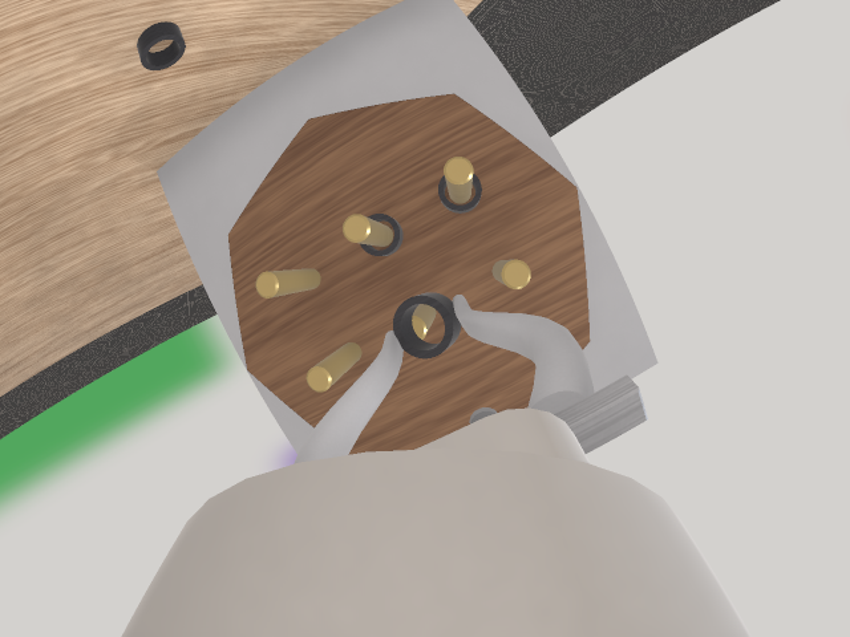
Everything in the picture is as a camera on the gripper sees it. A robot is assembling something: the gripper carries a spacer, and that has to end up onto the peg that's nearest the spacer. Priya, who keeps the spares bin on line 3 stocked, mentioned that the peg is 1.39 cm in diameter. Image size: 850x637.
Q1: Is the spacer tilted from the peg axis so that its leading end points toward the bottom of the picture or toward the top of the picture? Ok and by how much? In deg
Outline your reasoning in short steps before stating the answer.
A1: Leading end at (432, 322)
10 mm back along its center line: (424, 326)
If it were straight, that would be at (430, 325)
The difference has a component of 0.6 px toward the bottom of the picture
At about 2.41 px/mm, that's 0.6 / 2.41 = 0.2 mm
Its rear end leans asin(0.2 / 10) = 1° that way, so its leading end points toward the top of the picture
=> Up, 1°

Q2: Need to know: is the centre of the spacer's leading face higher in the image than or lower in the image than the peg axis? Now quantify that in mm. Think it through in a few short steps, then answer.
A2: Leading end at (432, 322), peg at (411, 330)
Gap along the axis ≈ 14.4 mm
Pushed straight on, it lands at (435, 317)
Its miss has a component of 13.3 px toward the top of the picture
Scale that way ≈ 2.09 px/mm
Offset = 13.3 / 2.09 = 6.4 mm
=> Higher, 6.4 mm
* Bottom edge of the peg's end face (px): (411, 342)
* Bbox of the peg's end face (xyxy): [400, 318, 423, 342]
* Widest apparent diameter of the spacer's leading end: 60 px
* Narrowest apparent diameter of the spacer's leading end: 55 px
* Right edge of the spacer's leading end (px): (461, 323)
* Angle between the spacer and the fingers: 22°
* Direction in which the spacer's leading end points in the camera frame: [0.34, -0.16, 0.93]
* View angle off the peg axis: 12°
